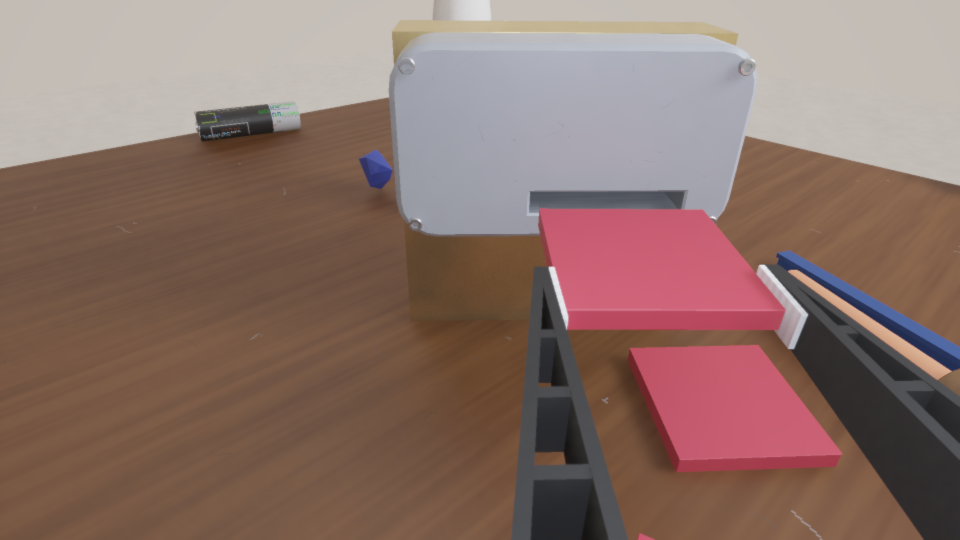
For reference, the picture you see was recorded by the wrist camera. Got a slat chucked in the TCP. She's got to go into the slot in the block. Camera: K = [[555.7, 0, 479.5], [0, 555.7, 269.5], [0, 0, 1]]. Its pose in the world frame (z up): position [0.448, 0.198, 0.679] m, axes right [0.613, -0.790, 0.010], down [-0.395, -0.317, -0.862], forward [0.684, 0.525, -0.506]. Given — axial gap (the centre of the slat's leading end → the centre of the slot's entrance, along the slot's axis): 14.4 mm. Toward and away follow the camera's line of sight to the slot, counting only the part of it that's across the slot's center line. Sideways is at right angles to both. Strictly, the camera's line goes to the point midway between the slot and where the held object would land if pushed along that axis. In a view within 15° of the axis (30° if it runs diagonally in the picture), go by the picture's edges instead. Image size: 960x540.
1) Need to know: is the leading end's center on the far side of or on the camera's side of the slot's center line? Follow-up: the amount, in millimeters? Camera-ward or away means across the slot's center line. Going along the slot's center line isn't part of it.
camera's side, 1.6 mm
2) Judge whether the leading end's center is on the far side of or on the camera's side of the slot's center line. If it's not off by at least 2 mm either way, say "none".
none
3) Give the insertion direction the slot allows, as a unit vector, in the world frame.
[0.77, 0.64, 0.00]
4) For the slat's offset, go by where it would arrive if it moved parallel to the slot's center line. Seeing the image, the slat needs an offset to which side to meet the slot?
The left
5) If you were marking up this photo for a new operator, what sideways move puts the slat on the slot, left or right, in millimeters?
Left, 1.1 mm
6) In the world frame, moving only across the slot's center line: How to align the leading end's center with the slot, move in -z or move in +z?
-z
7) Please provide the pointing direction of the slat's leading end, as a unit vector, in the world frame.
[0.78, 0.62, 0.01]
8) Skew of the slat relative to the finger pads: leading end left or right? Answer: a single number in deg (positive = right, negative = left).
+2
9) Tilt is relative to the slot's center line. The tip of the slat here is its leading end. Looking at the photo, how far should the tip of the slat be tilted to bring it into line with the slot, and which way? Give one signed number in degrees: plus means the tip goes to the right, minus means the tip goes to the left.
-2°
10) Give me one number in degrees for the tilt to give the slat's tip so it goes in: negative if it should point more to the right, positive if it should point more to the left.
+2°
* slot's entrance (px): (606, 203)
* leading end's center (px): (619, 217)
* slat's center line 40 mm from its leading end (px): (660, 297)
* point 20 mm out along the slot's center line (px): (623, 232)
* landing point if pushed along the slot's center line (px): (607, 197)
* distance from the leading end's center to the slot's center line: 1.9 mm
